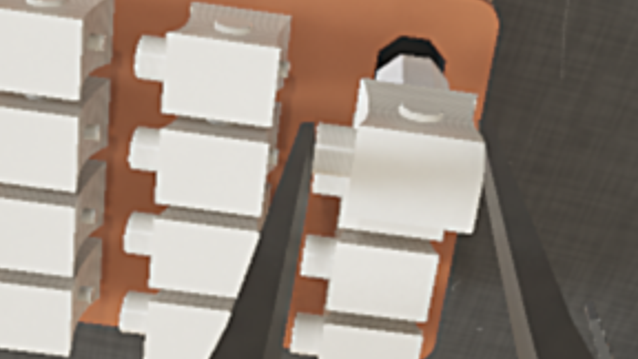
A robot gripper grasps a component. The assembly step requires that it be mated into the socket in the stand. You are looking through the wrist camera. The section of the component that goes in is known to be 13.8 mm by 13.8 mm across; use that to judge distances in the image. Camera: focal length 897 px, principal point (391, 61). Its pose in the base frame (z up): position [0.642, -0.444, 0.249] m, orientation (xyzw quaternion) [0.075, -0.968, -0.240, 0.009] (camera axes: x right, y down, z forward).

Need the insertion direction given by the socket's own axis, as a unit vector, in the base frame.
[0.00, 0.14, -0.99]
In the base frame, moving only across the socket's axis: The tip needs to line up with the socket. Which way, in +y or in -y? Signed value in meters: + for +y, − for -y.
0.0000
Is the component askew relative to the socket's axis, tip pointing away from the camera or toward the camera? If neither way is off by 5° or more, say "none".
none
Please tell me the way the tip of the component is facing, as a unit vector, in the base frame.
[0.00, 0.15, -0.99]
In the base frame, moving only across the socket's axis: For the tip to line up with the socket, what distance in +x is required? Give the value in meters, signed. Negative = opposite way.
-0.0001
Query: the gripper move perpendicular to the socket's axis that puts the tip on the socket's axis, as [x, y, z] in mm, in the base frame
[-0.1, 0.0, 0.0]
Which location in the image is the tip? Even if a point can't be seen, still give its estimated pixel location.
(410, 88)
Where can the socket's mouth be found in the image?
(409, 69)
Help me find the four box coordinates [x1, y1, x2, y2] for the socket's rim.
[374, 35, 445, 102]
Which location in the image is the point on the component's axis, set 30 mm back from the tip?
(414, 154)
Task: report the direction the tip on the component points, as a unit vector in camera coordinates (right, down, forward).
[0.00, -0.33, 0.94]
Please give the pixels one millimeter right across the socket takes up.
4.8
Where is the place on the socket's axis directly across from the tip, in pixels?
(411, 89)
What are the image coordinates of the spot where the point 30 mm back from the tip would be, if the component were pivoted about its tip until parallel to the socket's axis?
(414, 155)
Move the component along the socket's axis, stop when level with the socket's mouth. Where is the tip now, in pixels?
(409, 69)
